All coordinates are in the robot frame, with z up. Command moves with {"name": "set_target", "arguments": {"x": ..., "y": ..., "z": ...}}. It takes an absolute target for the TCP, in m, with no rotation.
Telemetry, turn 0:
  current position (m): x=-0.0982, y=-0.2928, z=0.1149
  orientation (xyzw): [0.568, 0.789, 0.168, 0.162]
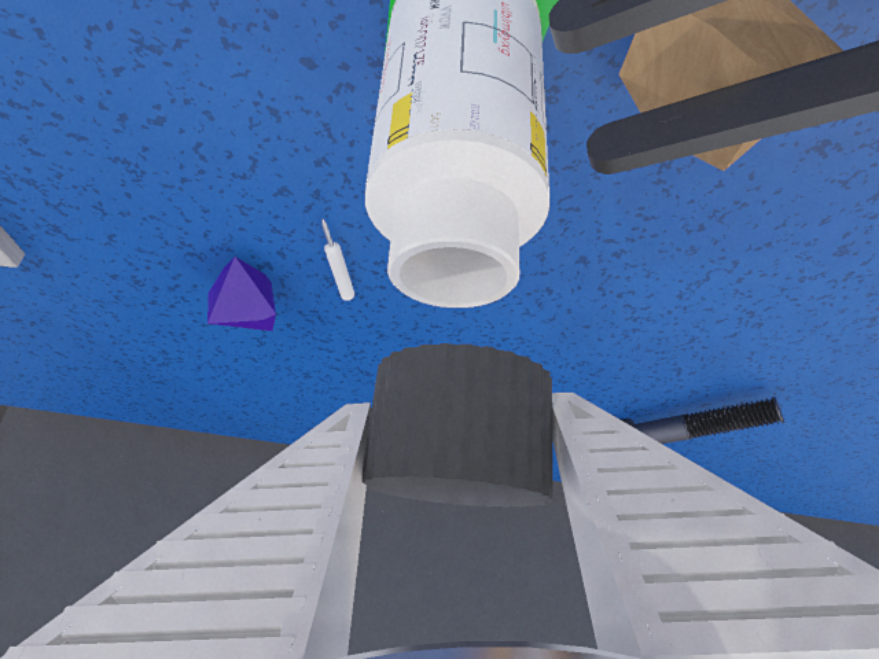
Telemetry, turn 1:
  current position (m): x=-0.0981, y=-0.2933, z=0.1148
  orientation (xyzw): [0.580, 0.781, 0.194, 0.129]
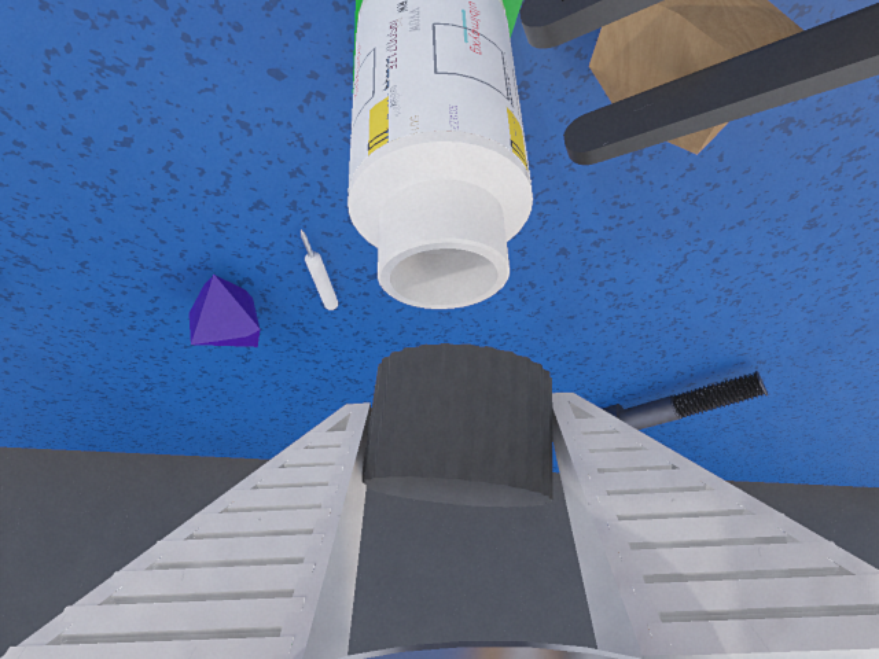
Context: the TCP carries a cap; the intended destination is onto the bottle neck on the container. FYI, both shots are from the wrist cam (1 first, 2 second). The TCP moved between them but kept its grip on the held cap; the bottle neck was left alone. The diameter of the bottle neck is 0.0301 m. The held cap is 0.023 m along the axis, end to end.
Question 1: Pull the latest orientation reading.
[0.580, 0.781, 0.194, 0.129]
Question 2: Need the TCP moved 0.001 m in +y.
{"name": "set_target", "arguments": {"x": -0.0981, "y": -0.2923, "z": 0.1148}}
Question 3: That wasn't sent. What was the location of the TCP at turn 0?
x=-0.0982, y=-0.2928, z=0.1149
